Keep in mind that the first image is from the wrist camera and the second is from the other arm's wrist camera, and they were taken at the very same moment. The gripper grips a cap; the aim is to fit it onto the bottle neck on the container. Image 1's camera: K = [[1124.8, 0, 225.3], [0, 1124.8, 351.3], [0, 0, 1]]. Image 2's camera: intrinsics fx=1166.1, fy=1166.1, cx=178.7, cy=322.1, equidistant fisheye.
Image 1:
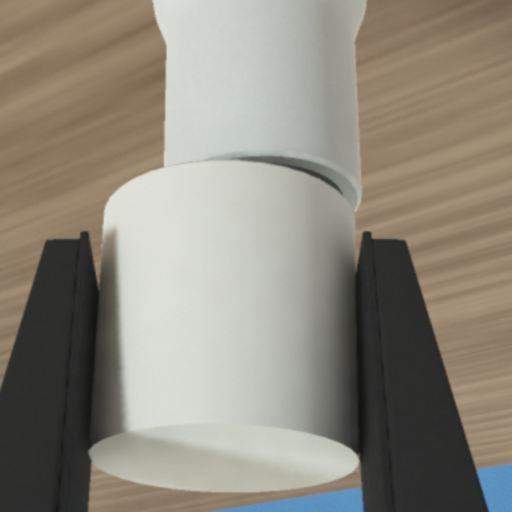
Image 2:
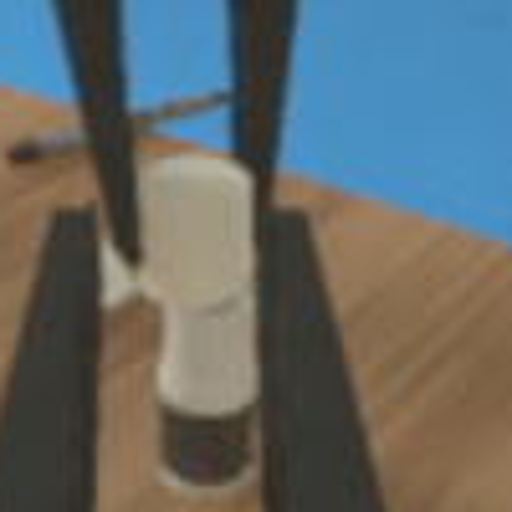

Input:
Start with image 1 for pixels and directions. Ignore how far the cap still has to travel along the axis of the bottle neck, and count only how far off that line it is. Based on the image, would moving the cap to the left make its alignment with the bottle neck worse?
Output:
Yes
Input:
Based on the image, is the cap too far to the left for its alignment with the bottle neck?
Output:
Yes
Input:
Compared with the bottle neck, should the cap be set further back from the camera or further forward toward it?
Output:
Further back
